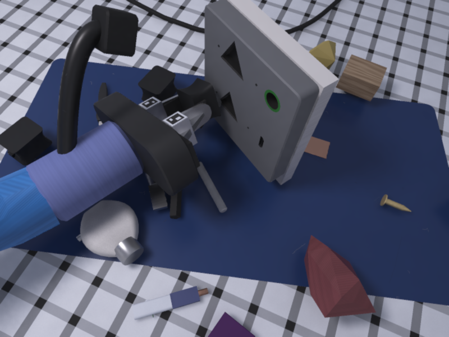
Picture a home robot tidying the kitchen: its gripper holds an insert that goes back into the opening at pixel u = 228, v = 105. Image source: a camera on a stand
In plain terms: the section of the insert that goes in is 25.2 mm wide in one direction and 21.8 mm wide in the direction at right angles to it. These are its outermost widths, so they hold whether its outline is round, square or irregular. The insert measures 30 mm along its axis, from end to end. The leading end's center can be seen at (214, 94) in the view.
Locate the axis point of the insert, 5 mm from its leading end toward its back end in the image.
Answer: (210, 96)
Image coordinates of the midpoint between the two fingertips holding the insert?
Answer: (199, 103)
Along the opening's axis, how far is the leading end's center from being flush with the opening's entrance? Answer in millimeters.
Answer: 1.0 mm
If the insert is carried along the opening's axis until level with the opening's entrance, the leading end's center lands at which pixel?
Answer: (215, 93)
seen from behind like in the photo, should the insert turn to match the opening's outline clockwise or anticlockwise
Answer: clockwise
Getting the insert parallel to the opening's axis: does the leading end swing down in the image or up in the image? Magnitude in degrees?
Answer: Down, 4 degrees
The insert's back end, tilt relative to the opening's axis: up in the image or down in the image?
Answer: Down
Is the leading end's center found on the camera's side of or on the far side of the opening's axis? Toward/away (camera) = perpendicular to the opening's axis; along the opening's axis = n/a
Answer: Far side
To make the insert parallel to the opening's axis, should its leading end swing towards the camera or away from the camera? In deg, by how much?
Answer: Towards, 2 degrees
